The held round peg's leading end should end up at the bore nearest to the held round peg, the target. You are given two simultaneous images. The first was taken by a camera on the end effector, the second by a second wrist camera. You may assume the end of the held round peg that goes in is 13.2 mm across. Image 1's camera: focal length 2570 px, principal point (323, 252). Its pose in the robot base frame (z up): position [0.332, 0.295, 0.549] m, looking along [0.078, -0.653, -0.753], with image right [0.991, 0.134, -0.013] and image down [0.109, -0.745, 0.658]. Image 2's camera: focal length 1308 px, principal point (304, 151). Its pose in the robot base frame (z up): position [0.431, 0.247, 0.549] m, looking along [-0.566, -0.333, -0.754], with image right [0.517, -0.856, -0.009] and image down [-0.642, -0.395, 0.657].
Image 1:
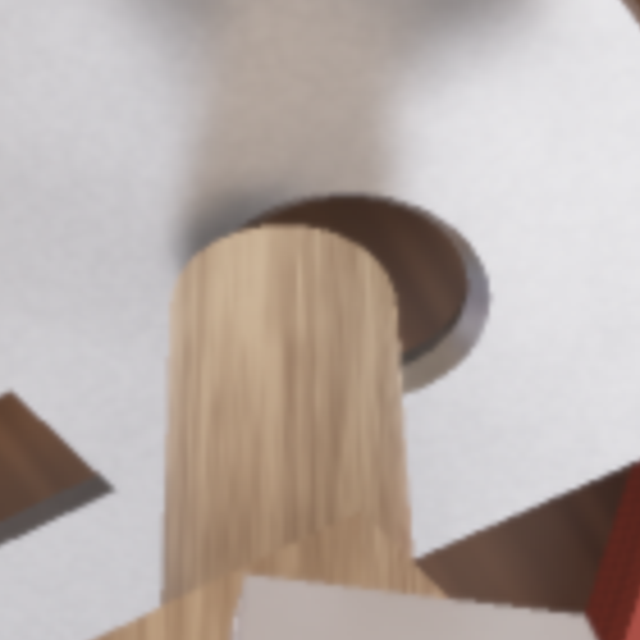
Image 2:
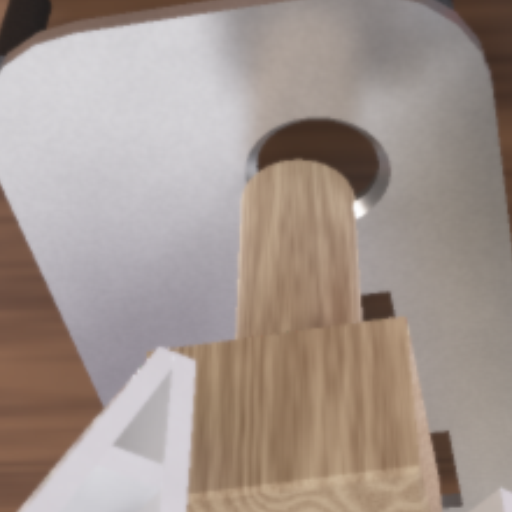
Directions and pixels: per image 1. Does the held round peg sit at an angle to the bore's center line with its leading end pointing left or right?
left

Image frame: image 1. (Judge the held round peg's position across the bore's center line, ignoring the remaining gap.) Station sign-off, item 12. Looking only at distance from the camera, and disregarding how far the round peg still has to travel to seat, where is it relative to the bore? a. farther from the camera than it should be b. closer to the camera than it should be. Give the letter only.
b
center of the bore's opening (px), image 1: (347, 301)
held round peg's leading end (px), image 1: (283, 311)
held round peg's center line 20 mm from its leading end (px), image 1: (288, 570)
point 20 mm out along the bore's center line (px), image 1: (345, 555)
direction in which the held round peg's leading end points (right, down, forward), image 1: [-0.03, -0.66, 0.75]
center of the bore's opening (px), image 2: (317, 173)
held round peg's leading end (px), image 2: (298, 203)
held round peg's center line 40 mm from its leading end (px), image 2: (300, 491)
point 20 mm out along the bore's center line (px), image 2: (317, 302)
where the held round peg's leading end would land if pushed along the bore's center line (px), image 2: (298, 193)
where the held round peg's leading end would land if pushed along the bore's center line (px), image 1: (283, 290)

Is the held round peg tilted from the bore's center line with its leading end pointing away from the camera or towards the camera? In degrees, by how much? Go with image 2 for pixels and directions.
away, 2°
